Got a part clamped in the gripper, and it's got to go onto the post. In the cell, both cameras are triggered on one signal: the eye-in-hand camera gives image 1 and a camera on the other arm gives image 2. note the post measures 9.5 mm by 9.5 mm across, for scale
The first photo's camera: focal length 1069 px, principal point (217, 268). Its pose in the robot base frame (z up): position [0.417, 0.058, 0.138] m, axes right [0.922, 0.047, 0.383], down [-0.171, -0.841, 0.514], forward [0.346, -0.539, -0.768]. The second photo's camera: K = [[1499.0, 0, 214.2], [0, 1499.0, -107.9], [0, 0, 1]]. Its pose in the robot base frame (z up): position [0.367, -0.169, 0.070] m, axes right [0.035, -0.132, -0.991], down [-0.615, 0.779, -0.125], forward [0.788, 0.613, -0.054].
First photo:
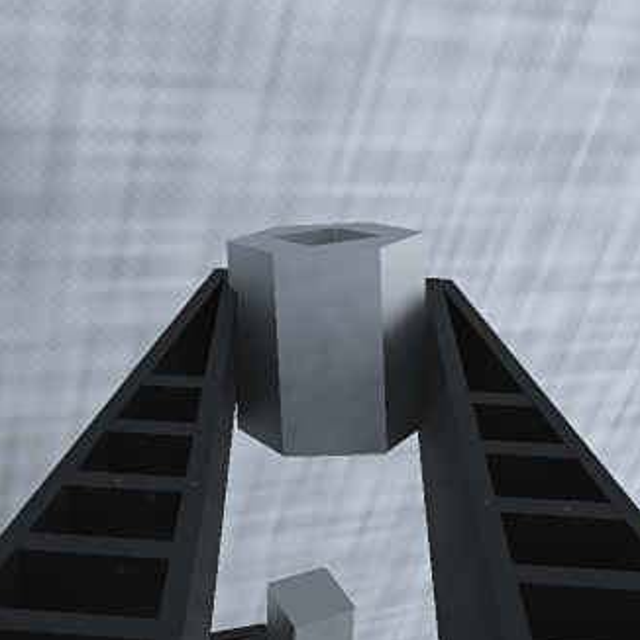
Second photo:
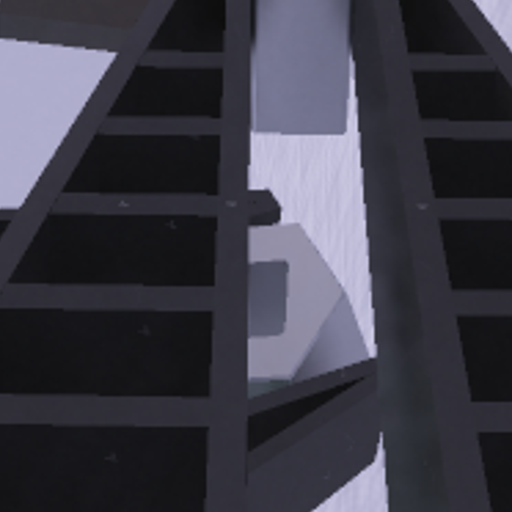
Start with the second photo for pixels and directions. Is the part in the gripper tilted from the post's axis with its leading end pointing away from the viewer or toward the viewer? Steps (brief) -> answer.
Leading end at (244, 299)
10 mm back along its center line: (265, 348)
If it were straight, that would be at (244, 352)
The difference has a component of 3.8 px away from the viewer
At about 7.29 px/mm, that's 3.8 / 7.29 = 0.5 mm
Its back end leans asin(0.5 / 10) = 3° that way, so its leading end points toward the viewer
Answer: Toward
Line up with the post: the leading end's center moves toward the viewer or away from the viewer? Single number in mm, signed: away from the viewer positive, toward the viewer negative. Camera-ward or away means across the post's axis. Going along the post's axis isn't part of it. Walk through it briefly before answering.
The second photo: leading end at (244, 299), post at (297, 99)
The first photo: leading end at (332, 427), post at (310, 596)
Let g be the gap along the axis, d the offset away from the second photo's camera, and s the offset to the right in the second photo
s ≈ -5.3 mm
In the second photo it looks 22.7 mm out along the axis: 0.7 g - 0.72 d - 0.02 s = 22.7
In the first photo it looks 20.1 mm out along the axis: 0.74 g + 0.33 d + 0.59 s = 20.1
Solving: g = 31.7 mm, d = -0.6 mm
Answer: 0.6
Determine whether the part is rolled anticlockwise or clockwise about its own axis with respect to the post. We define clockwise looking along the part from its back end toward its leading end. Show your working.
Across its leading end, its midline runs from (152, 307) to (339, 292)
Matched to the post, that would run from (151, 313) to (339, 286)
So it's rolled about 4° anticlockwise
Answer: Anticlockwise
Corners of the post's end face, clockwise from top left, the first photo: (265, 583), (325, 566), (357, 609), (295, 628)
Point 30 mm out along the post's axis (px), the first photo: (317, 415)
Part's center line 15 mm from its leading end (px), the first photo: (327, 309)
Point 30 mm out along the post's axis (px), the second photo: (291, 286)
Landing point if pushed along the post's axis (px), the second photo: (245, 103)
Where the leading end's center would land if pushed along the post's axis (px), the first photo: (323, 622)
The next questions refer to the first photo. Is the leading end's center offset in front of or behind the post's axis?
In front
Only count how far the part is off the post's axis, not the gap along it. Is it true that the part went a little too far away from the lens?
No
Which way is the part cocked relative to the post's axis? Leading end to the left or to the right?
Right
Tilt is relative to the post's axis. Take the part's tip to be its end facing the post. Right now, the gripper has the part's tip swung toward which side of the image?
Right
